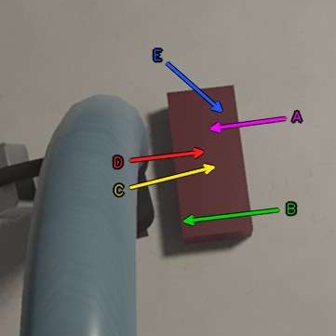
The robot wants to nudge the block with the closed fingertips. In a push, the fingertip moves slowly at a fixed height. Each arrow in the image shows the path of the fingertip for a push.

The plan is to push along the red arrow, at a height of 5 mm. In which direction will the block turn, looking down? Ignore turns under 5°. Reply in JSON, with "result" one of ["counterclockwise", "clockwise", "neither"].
{"result": "clockwise"}
